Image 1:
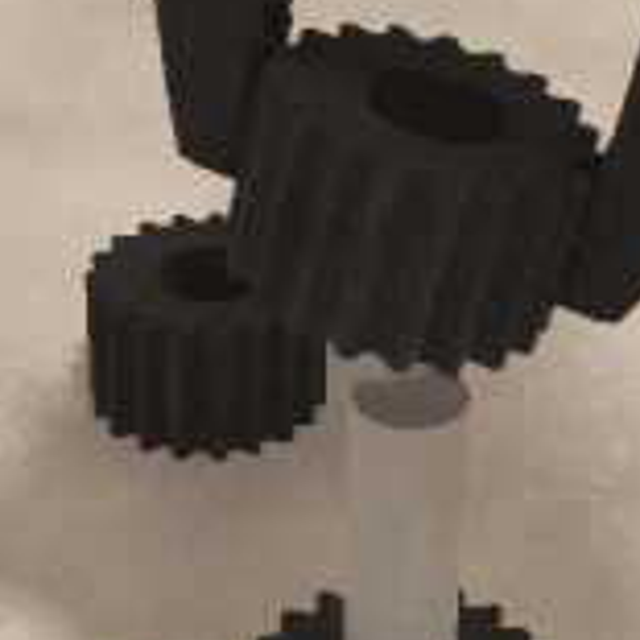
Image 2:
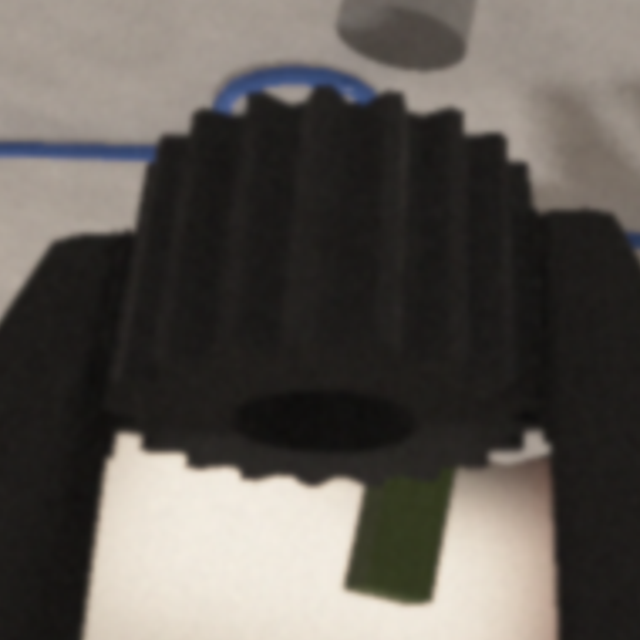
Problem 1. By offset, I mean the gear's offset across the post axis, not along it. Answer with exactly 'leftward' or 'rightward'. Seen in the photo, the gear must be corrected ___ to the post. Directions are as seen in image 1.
rightward
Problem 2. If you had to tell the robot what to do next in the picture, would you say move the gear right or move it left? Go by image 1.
I'd say move it right.
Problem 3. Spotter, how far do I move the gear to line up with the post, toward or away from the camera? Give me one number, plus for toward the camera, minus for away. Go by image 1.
-0.9 mm
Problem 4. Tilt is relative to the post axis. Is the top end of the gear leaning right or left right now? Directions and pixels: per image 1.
Right
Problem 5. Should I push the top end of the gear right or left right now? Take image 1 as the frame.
Left
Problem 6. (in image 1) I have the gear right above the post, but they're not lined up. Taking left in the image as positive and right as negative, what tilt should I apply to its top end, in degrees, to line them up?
12°
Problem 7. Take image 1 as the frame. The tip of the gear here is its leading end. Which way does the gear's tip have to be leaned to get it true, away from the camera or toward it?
Away
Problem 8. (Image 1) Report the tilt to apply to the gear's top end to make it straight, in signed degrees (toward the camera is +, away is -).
+2°
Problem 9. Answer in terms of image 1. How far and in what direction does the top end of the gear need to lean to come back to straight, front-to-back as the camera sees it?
2° toward the camera
